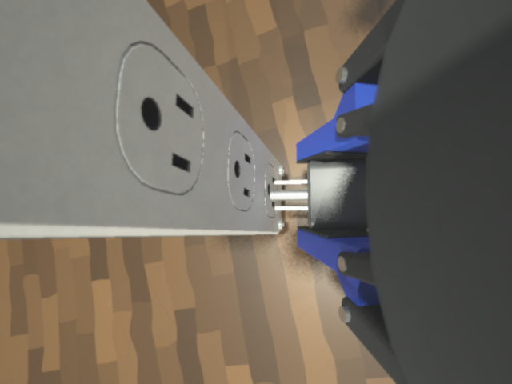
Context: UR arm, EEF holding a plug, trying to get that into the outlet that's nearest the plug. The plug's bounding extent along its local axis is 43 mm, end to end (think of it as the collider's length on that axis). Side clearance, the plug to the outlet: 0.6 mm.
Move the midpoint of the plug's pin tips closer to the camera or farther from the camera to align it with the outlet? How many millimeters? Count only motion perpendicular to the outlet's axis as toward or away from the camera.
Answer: Can't tell exactly from this view: probably between 2 mm farther and 12 mm farther. A closer look or another angle would help.

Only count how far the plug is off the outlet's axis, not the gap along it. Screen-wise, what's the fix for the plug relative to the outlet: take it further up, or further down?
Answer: Take it further up on the screen.

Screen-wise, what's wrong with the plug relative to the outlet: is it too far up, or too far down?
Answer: It's too far down on the screen.

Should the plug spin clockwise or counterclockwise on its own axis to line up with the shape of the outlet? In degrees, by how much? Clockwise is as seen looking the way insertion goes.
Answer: 8° clockwise

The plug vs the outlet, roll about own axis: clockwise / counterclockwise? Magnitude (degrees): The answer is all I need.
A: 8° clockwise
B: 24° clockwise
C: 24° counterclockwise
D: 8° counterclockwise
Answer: D
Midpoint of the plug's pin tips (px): (273, 195)
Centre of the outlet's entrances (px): (271, 191)
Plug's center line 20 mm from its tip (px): (314, 194)
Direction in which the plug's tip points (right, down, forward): [-0.96, 0.02, 0.27]
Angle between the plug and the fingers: 62°
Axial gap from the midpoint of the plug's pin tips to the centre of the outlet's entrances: 2 mm
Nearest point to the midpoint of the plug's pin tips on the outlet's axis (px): (275, 191)
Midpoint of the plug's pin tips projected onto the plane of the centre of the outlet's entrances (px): (269, 195)
